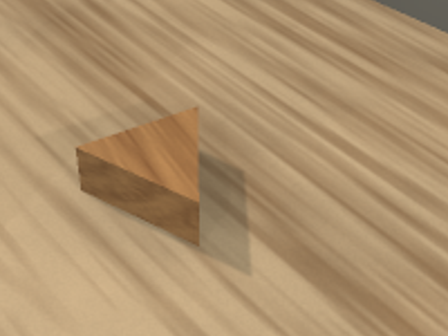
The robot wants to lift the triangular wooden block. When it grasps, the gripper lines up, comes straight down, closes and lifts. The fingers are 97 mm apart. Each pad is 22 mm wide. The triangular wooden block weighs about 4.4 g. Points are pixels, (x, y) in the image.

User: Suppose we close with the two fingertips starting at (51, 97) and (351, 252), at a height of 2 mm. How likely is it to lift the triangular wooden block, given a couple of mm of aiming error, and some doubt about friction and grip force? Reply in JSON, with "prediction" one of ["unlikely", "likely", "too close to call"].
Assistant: {"prediction": "too close to call"}
